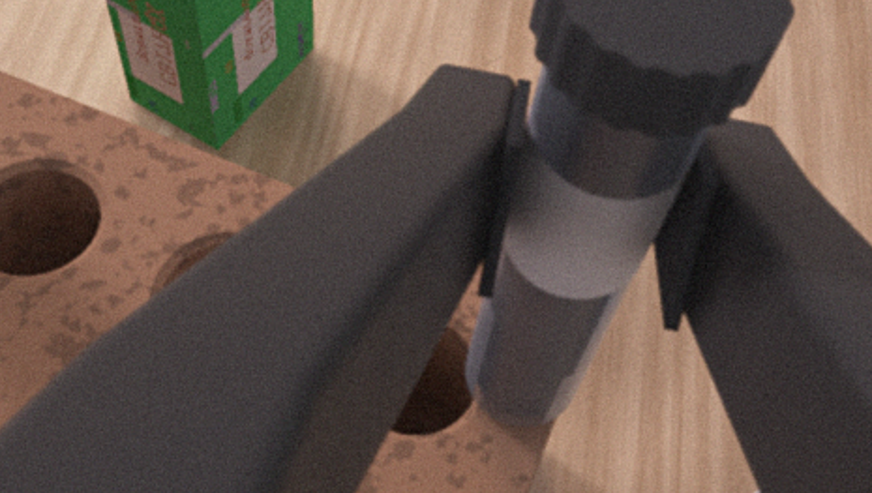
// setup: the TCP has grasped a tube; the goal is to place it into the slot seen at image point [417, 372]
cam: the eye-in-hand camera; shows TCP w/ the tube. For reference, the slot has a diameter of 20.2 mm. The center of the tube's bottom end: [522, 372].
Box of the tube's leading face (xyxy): [470, 323, 573, 423]
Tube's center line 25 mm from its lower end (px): [545, 311]
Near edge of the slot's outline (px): [401, 431]
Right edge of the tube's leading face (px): [572, 384]
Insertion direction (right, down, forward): [-0.18, 0.57, 0.80]
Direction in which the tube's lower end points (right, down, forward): [-0.19, 0.55, 0.82]

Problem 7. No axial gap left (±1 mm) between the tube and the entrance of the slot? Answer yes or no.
Yes
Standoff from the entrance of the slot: 0.4 mm
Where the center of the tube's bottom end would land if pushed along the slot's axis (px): [522, 373]

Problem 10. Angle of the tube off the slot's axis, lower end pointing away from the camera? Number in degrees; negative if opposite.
1

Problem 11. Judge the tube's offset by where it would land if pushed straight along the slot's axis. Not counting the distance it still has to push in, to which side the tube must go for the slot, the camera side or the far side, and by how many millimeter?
To the camera side, 4.0 mm.
